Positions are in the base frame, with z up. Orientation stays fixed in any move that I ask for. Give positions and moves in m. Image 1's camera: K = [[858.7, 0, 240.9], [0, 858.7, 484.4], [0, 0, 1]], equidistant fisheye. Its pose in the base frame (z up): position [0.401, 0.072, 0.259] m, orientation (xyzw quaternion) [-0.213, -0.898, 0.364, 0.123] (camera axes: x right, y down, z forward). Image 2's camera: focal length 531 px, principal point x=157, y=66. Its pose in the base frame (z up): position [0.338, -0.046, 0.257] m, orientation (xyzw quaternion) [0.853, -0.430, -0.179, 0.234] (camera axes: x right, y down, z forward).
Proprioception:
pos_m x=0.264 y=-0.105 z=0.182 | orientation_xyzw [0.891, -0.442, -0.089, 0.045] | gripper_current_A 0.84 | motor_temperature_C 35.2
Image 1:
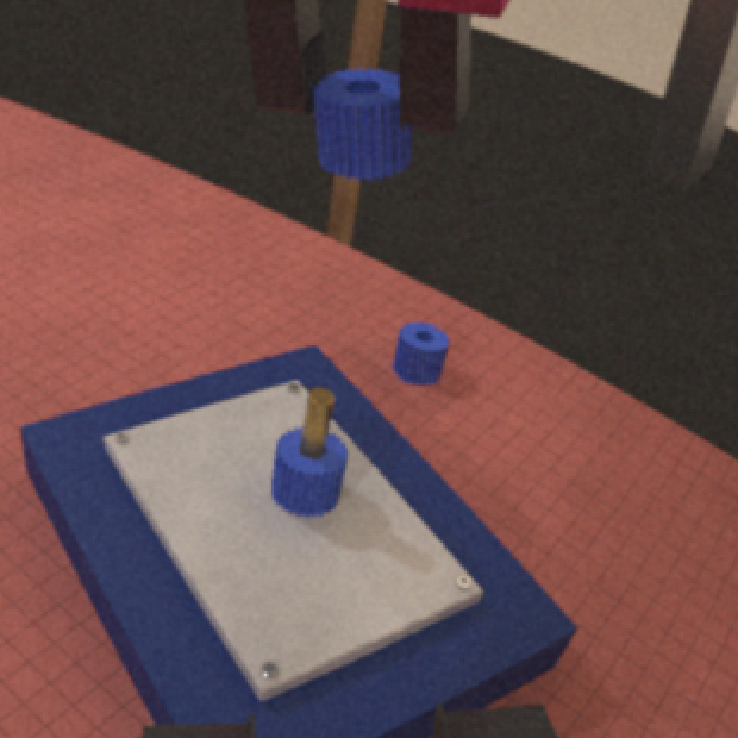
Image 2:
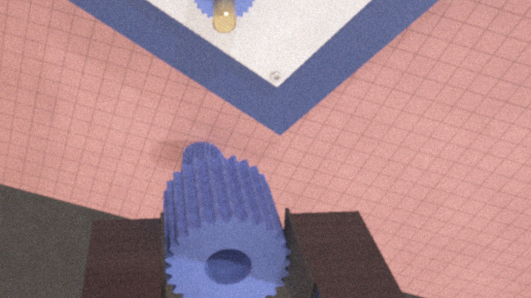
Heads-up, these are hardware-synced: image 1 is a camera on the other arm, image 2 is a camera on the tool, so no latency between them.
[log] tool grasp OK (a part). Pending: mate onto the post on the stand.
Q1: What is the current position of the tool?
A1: x=0.264 y=-0.105 z=0.182
